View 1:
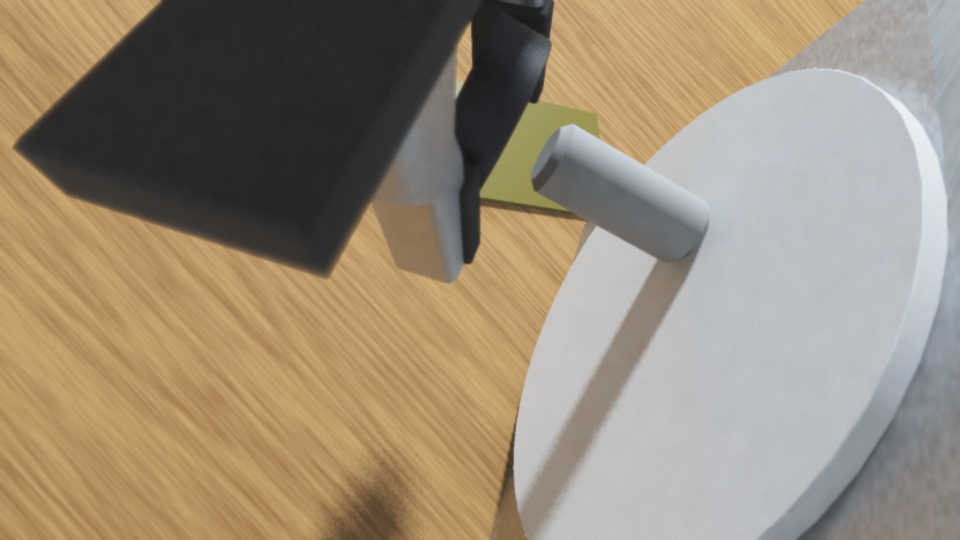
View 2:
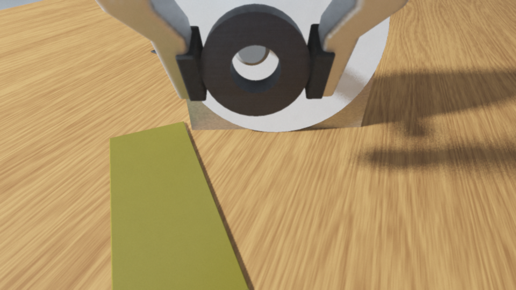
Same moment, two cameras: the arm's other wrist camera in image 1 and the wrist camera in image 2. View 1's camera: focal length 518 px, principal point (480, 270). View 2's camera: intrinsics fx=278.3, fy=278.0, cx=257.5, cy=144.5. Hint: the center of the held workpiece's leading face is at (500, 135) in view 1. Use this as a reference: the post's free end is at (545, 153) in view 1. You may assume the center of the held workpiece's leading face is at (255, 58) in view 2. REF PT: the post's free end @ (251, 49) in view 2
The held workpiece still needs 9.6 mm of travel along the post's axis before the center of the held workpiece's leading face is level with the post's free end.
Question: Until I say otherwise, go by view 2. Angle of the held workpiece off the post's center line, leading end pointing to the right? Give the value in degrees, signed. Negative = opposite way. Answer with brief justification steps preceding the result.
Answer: Leading end at (255, 58)
10 mm back along its center line: (255, 70)
If it were straight, that would be at (255, 69)
The difference has a component of 0.0 px to the left
At about 2.9 px/mm, that's 0.0 / 2.9 = 0.0 mm
Its rear end leans asin(0.0 / 10) = 0° that way
Final answer: 0
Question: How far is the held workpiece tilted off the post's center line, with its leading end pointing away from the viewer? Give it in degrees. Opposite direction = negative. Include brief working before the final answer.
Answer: If it were straight, the held workpiece would be seen about 22° from end-on
It's seen about 22° from end-on
Its rear end leans 22 - 22 = 0°
Final answer: 0
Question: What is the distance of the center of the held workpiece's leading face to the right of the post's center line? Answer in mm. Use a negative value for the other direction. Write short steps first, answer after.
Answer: Leading end at (255, 58), post at (251, 49)
Gap along the axis ≈ 9.6 mm
Pushed straight on, it lands at (255, 49)
Its miss has a component of 3.8 px to the right
Scale that way ≈ 2.5 px/mm
Offset = 3.8 / 2.5 = 1.5 mm
Final answer: 1.5
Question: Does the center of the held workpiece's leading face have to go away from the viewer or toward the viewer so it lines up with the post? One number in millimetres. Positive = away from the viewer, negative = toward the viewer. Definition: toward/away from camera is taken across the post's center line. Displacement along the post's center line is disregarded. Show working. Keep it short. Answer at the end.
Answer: View 2: leading end at (255, 58), post at (251, 49)
View 1: leading end at (500, 135), post at (545, 153)
Let g be the gap along the axis, d the offset away from view 2's camera, and s the offset to the right in view 2
s ≈ 1.5 mm
In view 2 it looks 3.2 mm out along the axis: 0.34 g + 0.94 d - 0.02 s = 3.2
In view 1 it looks 9.3 mm out along the axis: 0.98 g + 0.14 d - 0.12 s = 9.3
Solving: g = 9.7 mm, d = -0.1 mm
Final answer: 0.1
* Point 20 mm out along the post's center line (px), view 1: (456, 103)
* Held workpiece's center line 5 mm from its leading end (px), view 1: (478, 122)
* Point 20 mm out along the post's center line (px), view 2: (251, 70)
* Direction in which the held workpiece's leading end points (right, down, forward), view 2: [-0.01, -0.63, 0.77]
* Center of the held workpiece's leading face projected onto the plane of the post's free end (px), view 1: (543, 159)
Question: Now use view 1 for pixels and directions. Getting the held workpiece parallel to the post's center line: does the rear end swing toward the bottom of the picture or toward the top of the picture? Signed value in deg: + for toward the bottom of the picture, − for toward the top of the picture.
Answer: 0
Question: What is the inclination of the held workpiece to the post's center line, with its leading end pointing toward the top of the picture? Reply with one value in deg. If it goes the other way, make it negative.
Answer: 0
